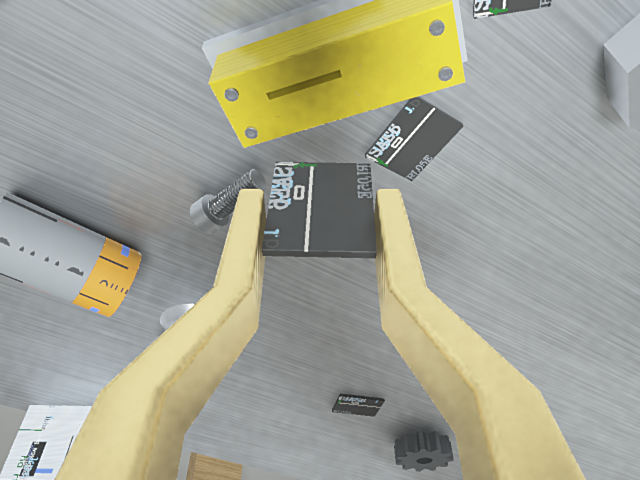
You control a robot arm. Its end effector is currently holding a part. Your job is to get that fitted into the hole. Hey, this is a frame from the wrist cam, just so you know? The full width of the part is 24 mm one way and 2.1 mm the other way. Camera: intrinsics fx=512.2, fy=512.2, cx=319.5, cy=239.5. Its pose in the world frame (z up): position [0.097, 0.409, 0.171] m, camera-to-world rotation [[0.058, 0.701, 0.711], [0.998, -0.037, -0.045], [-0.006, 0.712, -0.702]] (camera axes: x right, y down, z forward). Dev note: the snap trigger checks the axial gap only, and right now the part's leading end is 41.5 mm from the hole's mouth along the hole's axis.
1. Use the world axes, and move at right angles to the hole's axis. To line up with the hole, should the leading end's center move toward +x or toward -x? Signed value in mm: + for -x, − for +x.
0
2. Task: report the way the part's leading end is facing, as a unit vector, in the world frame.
[0.03, 0.02, -1.00]
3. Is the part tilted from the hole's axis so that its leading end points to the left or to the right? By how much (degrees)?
Right, 1°
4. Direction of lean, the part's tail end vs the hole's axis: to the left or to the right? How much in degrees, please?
Left, 1°
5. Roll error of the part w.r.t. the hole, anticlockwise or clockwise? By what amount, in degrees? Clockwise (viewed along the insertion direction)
Clockwise, 19°
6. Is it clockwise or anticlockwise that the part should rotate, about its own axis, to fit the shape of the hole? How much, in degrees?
Anticlockwise, 19°
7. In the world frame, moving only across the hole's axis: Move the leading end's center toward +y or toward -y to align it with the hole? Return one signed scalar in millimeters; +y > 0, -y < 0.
-6
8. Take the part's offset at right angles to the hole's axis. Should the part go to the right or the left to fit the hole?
It should go to the left.
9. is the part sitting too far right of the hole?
yes
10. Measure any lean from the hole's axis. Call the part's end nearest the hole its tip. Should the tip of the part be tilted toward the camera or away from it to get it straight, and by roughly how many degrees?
Toward the camera, 2°
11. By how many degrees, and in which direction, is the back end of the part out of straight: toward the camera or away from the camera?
2°, toward the camera
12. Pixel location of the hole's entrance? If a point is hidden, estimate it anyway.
(303, 85)
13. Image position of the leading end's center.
(322, 165)
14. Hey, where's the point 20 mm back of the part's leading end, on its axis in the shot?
(320, 216)
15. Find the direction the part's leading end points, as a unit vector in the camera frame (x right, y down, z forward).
[0.03, -0.69, 0.72]
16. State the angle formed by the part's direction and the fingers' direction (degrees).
3°
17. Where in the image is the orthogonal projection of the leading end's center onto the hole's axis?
(299, 166)
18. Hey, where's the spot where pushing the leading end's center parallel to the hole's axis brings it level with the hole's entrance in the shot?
(323, 84)
